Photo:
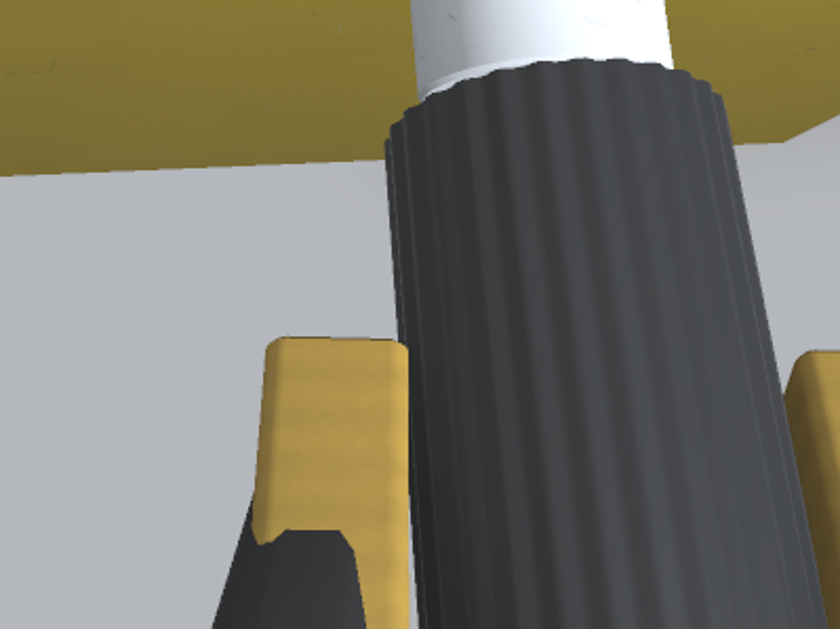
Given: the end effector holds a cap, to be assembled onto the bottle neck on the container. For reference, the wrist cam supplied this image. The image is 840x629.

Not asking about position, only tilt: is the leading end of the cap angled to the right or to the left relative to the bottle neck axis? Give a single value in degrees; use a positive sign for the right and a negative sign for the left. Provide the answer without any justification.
-1

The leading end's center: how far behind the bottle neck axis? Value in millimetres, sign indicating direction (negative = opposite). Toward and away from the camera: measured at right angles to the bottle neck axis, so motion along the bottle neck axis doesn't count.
-3

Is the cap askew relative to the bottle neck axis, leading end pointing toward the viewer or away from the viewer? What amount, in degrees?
away, 12°

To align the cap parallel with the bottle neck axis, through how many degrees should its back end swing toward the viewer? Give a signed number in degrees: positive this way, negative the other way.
-12

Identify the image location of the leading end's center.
(554, 134)

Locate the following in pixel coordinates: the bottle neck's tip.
(546, 91)

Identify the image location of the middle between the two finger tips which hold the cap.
(595, 381)

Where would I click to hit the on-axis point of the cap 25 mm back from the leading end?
(610, 552)

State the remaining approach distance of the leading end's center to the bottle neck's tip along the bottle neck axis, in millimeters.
3 mm

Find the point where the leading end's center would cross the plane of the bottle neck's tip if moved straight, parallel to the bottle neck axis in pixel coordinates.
(548, 81)
